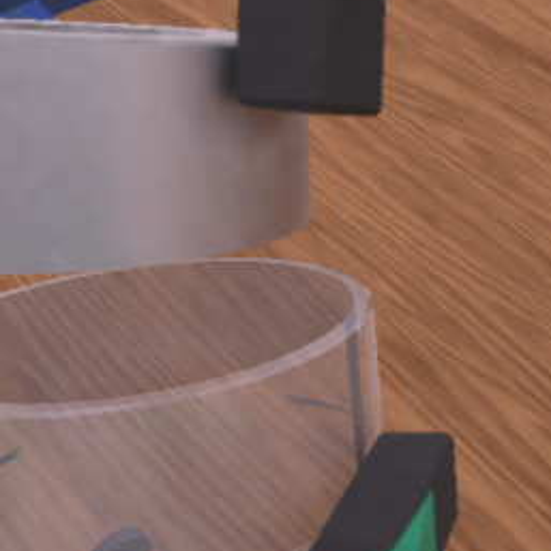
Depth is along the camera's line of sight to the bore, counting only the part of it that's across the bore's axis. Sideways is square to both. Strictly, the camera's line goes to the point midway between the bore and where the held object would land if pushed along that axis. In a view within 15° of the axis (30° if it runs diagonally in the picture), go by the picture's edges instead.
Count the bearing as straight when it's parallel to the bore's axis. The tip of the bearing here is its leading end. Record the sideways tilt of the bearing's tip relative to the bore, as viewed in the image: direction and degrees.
Left, 4°

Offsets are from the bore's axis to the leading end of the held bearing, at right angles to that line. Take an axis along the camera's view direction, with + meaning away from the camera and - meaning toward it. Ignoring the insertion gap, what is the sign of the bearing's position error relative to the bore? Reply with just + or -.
-

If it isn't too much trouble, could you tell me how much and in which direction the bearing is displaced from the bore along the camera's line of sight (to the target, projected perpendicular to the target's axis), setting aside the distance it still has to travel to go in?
5.4 mm toward the camera

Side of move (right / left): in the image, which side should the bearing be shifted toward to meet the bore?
Right
